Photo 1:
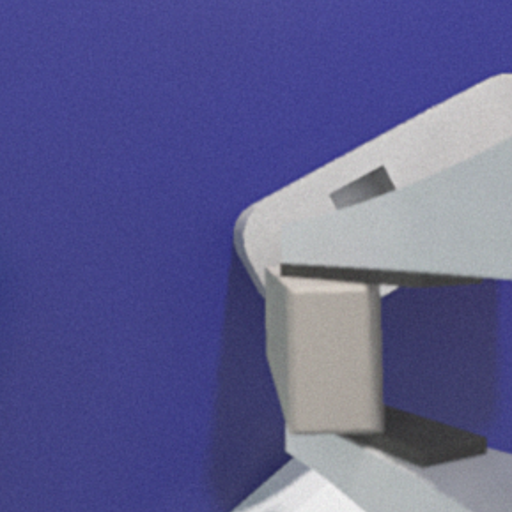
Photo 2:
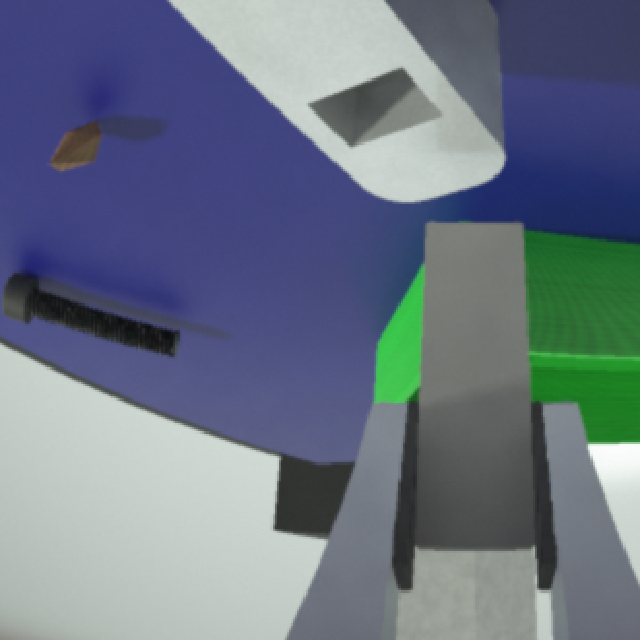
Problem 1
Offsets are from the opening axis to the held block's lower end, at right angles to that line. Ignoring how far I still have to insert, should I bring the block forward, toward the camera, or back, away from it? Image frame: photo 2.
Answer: I should bring it forward.

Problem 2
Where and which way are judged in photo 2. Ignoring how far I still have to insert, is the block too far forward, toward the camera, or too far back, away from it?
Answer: It's too far back.

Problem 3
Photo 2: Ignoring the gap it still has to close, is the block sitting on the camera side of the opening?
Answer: No

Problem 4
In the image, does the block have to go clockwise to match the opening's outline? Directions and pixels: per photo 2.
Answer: No.

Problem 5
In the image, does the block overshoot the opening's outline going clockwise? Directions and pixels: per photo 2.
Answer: Yes.

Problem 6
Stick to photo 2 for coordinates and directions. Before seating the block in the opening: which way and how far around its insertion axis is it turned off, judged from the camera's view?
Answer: clockwise 27.4°

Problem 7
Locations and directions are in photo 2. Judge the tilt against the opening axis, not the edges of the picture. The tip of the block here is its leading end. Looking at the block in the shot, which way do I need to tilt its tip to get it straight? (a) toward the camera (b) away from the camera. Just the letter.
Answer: b

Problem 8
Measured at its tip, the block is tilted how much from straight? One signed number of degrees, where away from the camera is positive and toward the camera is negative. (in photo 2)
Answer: -3.2°

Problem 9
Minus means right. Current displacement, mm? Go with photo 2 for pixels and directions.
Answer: -20 mm

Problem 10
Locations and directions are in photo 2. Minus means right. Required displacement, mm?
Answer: 20 mm
